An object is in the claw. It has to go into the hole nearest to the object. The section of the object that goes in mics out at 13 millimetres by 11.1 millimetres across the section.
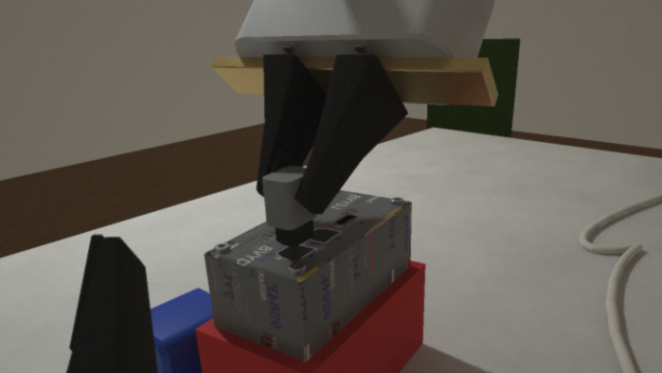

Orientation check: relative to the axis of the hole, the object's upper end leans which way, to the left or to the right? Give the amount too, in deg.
0°
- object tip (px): (293, 239)
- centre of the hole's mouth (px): (294, 252)
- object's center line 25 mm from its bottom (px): (289, 180)
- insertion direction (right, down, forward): [0.05, 0.92, 0.38]
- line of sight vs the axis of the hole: 65°
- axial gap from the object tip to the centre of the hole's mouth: 0.006 m
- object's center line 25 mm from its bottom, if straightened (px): (289, 180)
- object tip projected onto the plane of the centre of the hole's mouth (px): (294, 252)
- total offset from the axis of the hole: 0.000 m
